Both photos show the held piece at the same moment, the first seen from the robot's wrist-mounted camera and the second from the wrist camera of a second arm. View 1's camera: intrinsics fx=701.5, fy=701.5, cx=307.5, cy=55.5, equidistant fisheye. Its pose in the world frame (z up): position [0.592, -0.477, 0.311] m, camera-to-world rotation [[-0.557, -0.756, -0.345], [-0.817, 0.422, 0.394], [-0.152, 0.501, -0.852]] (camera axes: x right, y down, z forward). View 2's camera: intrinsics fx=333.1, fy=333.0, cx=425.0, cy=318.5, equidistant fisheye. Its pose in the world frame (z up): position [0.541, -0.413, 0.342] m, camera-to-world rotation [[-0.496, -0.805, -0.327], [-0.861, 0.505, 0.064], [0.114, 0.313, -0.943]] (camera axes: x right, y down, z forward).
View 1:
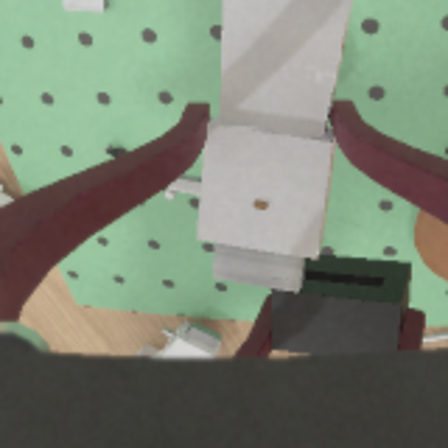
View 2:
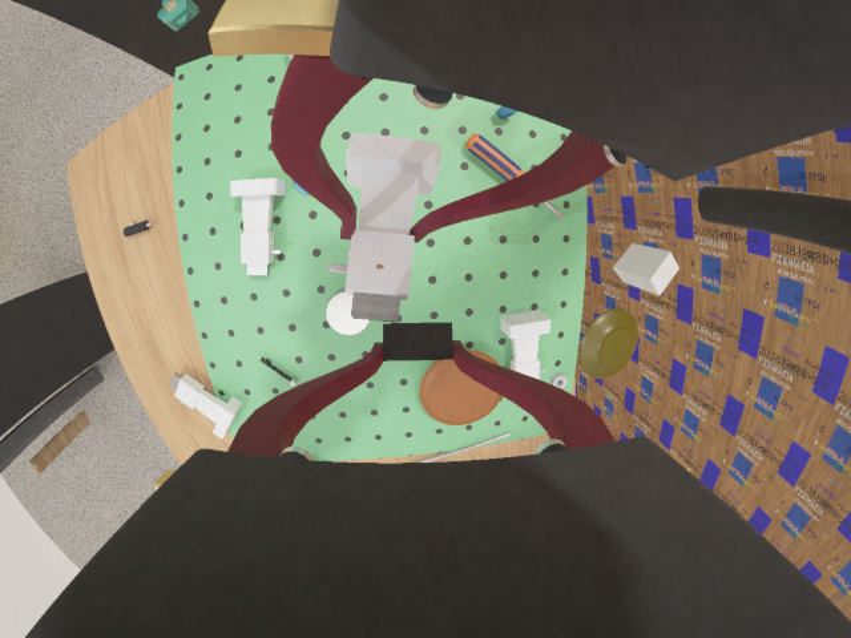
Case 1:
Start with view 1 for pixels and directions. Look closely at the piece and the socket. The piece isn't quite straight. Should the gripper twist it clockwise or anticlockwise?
clockwise
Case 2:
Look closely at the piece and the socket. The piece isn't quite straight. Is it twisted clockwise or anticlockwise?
anticlockwise
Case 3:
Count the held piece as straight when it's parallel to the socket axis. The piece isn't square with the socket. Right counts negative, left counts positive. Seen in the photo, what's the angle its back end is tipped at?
-5.7°
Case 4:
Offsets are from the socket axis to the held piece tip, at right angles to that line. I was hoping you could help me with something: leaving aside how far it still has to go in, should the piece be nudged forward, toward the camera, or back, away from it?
back
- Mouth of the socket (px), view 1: (340, 278)
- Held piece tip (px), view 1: (257, 281)
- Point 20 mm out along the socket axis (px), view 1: (343, 199)
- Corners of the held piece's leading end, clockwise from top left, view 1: (219, 270), (300, 283), (297, 292), (214, 278)
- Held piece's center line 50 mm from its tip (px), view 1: (281, 66)
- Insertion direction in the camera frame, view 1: [-0.02, 0.99, 0.10]
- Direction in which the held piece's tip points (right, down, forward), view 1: [-0.12, 0.99, 0.11]
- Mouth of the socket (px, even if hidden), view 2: (415, 325)
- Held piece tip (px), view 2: (374, 319)
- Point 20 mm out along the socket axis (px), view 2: (414, 282)
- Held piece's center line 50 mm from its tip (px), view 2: (386, 212)
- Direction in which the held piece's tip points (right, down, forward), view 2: [-0.07, 0.99, -0.12]
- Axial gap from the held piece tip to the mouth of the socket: 1.6 mm
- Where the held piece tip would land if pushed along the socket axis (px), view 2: (374, 323)
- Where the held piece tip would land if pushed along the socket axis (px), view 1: (257, 287)
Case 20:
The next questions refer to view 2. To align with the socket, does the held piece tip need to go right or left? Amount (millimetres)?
Right, 17.9 mm
